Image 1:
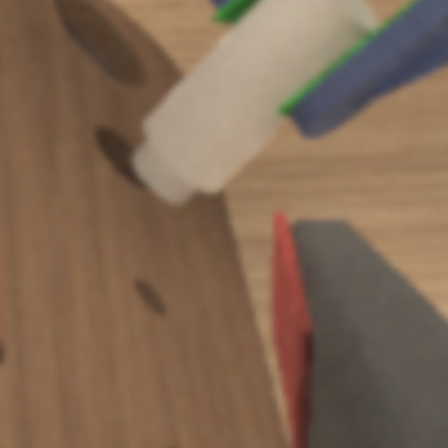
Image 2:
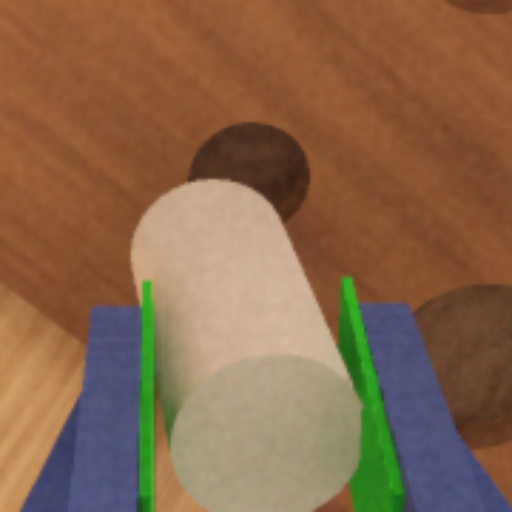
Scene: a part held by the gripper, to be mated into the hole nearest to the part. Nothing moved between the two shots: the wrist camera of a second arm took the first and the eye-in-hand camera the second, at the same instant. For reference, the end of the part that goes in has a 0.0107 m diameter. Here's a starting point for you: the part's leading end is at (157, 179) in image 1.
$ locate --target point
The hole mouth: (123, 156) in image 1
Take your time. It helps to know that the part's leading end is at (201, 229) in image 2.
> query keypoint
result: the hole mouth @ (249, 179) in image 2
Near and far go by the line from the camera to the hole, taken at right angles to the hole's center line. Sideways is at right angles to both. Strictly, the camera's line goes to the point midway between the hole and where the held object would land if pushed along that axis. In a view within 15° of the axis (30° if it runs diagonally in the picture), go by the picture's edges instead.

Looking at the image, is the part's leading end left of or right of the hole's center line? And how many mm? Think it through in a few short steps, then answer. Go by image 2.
Tip at (201, 229), hole at (249, 179)
Gap along the axis ≈ 0.5 mm
Pushed straight in, it lands at (201, 227)
Its miss has a component of 56.7 px left
Scale that way ≈ 9.96 px/mm
Offset = 56.7 / 9.96 = 5.7 mm
Answer: Left, 5.7 mm
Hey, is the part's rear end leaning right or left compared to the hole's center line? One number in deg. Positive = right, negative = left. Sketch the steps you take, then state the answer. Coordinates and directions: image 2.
Tip at (201, 229)
30 mm back along its center line: (248, 375)
If it were straight, that would be at (227, 383)
The difference has a component of 21.5 px right
At about 12.06 px/mm, that's 21.5 / 12.06 = 1.8 mm
Its rear end leans asin(1.8 / 30) = 3° that way, so its tip points left
Answer: +3
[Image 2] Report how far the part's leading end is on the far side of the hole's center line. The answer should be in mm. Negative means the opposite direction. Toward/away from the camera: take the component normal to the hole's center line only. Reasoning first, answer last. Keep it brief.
Image 2: tip at (201, 229), hole at (249, 179)
Image 1: tip at (157, 179), hole at (123, 156)
Let g be the gap along the axis, d the offset away from image 2's camera, and s the offset to the right in image 2
s ≈ -5.7 mm
In image 2 it looks 3.7 mm out along the axis: 0.41 g + 0.91 d + 0.04 s = 3.7
In image 1 it looks 1.6 mm out along the axis: 0.94 g + 0.34 d + 0.04 s = 1.6
Solving: g = 0.5 mm, d = 4.1 mm
Answer: +4.1
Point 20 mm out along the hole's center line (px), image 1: (217, 70)
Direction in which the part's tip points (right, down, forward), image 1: [-0.65, 0.65, 0.40]
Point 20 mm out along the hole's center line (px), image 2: (272, 269)
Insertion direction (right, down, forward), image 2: [-0.04, -0.46, 0.89]
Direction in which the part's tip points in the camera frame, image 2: [-0.09, -0.44, 0.89]
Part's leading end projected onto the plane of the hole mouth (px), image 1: (155, 181)
